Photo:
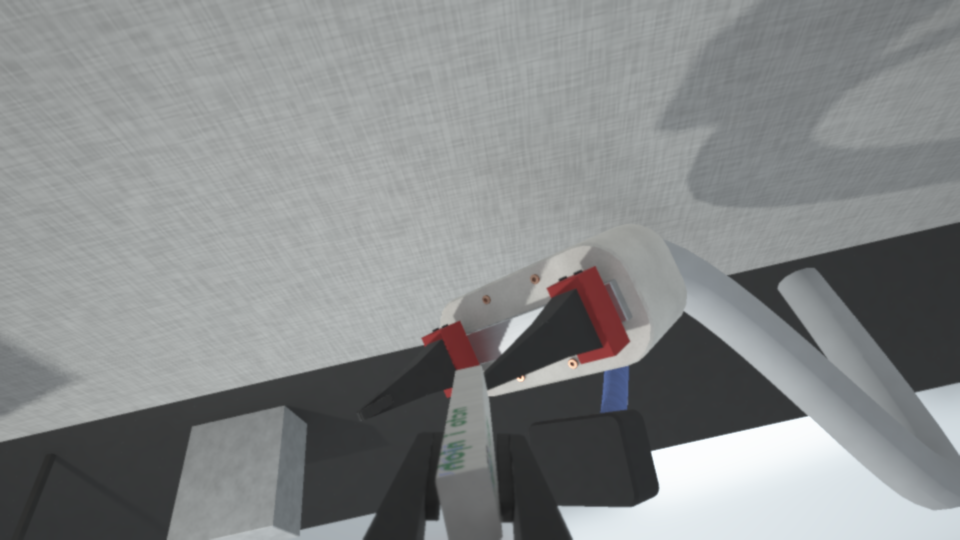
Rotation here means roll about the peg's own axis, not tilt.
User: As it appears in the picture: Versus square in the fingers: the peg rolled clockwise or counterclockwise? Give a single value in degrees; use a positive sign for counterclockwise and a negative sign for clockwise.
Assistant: 14
